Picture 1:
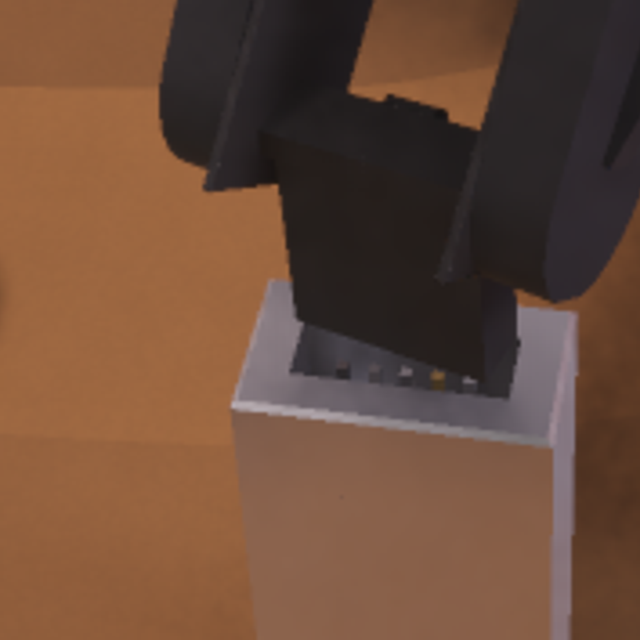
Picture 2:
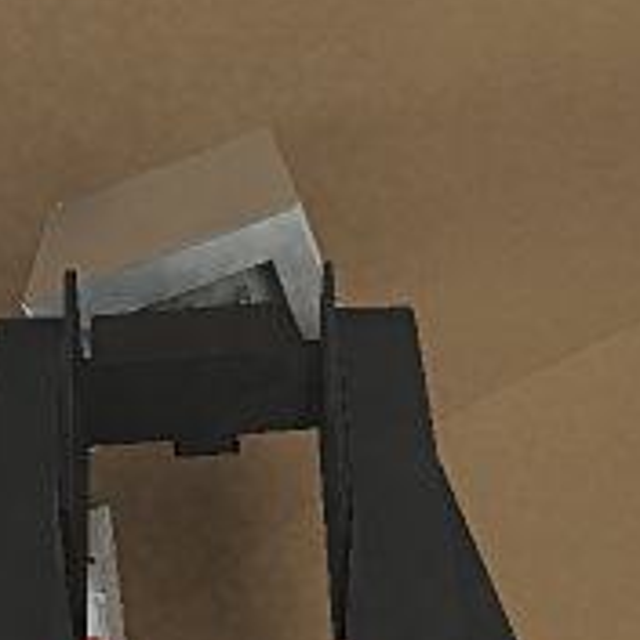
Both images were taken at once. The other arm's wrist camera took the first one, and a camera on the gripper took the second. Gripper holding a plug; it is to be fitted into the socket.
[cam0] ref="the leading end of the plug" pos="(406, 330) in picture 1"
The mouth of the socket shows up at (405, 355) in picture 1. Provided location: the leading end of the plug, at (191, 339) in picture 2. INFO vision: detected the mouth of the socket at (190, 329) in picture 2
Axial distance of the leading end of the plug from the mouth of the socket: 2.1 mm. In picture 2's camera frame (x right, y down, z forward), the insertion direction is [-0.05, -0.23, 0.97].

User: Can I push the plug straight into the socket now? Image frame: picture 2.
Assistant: No. Turn the plug 17 degrees counterclockwise, as seen from its back end. Then slide it straight in.

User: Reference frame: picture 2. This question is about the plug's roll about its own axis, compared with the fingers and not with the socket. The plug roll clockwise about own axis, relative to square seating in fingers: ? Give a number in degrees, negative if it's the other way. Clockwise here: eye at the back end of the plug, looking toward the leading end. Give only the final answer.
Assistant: -2

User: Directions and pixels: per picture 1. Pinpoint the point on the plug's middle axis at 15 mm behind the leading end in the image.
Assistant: (389, 150)

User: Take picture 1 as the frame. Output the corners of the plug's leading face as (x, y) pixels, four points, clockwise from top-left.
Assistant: (330, 276), (518, 337), (486, 387), (296, 323)

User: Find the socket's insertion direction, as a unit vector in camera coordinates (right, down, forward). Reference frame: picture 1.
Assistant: [0.09, 0.74, 0.66]

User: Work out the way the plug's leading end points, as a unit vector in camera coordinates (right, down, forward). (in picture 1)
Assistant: [0.12, 0.74, 0.66]

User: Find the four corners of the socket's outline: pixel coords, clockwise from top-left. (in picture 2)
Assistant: (81, 330), (272, 259), (299, 329), (110, 399)

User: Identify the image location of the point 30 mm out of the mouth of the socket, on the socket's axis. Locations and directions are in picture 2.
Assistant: (199, 454)

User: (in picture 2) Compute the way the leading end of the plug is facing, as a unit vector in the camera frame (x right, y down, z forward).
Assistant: [-0.08, -0.21, 0.97]

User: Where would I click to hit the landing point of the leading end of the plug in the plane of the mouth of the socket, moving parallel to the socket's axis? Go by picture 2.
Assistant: (190, 333)

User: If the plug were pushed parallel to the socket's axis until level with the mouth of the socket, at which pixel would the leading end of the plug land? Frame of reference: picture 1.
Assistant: (407, 353)

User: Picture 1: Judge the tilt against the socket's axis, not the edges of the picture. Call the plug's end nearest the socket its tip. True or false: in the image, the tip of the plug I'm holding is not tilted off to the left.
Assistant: True

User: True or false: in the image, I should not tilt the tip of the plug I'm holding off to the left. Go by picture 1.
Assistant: False

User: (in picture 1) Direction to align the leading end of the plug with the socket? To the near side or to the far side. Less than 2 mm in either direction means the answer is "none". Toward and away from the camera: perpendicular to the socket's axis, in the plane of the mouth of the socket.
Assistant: none
